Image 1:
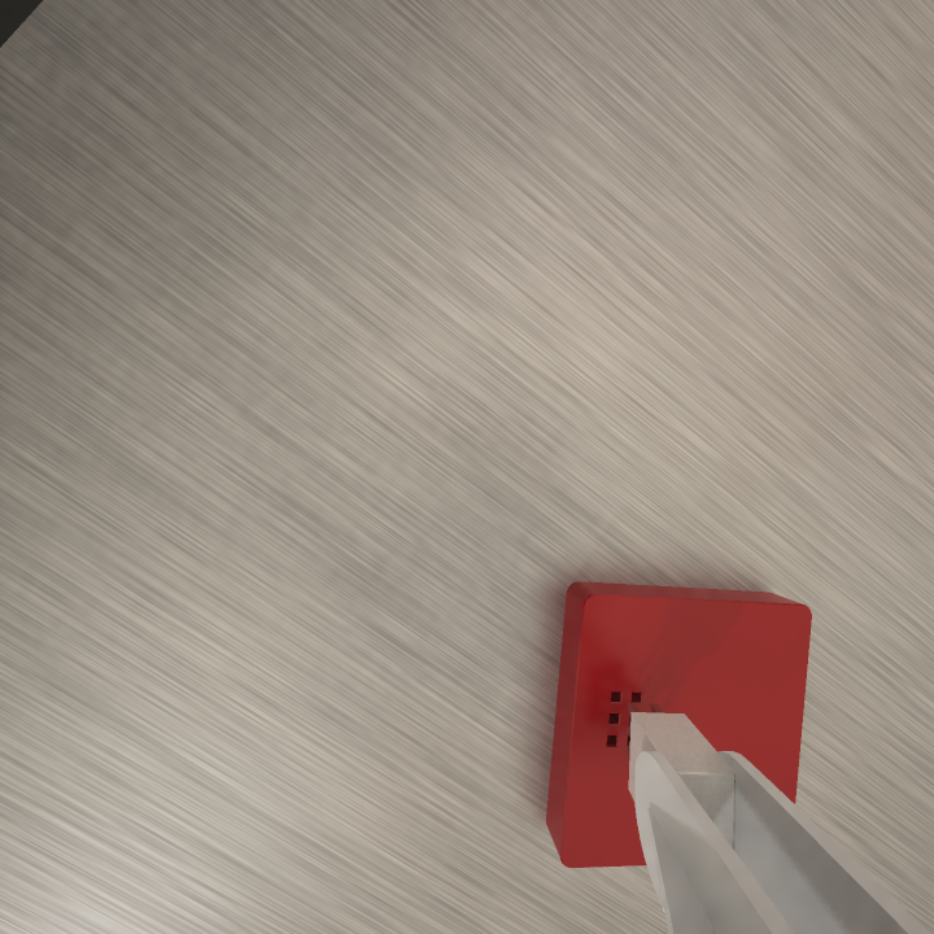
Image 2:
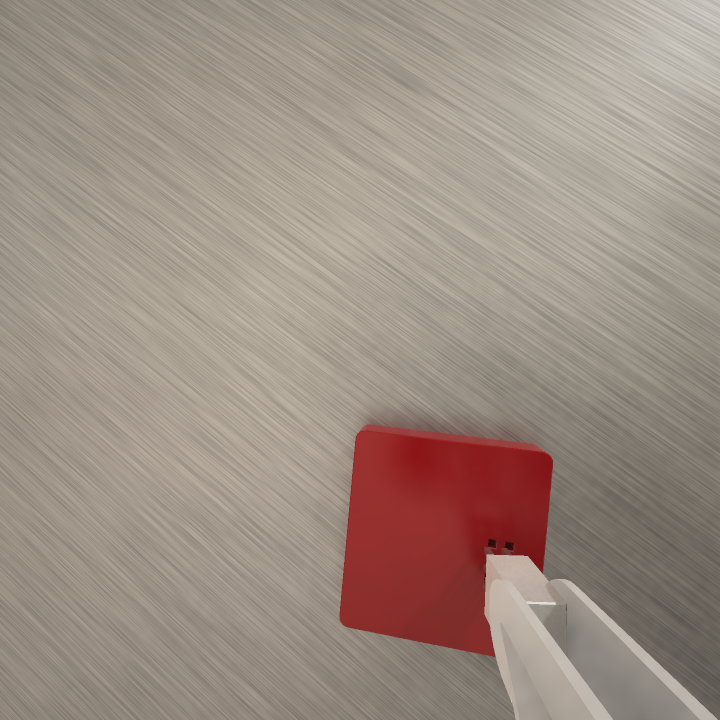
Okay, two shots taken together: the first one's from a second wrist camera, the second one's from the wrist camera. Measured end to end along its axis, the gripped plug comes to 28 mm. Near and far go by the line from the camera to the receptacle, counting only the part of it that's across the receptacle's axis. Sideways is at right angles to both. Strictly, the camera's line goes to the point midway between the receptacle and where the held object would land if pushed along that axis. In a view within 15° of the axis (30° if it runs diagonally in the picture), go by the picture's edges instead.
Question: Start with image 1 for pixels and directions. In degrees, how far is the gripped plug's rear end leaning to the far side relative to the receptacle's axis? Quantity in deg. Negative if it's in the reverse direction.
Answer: -6

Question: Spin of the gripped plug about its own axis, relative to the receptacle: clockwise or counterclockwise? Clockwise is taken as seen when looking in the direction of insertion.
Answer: Counterclockwise

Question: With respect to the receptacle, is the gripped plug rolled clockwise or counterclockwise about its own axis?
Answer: Counterclockwise

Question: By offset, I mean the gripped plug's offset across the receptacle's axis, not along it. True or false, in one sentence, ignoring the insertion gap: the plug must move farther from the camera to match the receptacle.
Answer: False, it must not move farther from the camera.

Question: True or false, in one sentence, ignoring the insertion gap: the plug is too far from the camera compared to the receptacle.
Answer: True, it is too far from the camera.

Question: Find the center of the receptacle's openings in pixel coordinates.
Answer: [624, 719]

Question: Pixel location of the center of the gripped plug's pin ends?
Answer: [641, 729]

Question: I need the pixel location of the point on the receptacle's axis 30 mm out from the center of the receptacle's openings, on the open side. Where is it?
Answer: [706, 813]

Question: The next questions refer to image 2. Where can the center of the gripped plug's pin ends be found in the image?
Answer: [494, 567]

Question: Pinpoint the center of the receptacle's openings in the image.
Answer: [499, 562]

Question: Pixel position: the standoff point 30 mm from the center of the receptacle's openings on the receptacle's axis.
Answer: [530, 634]

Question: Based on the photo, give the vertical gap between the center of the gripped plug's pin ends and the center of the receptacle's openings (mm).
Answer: 3.8 mm

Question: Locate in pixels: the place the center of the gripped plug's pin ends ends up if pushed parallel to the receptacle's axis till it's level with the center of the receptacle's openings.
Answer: [492, 560]

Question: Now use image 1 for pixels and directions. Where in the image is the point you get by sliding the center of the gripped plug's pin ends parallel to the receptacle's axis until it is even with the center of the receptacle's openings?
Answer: [633, 720]

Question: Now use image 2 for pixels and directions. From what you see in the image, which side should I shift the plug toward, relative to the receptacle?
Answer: The right

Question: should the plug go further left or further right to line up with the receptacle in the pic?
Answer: further right
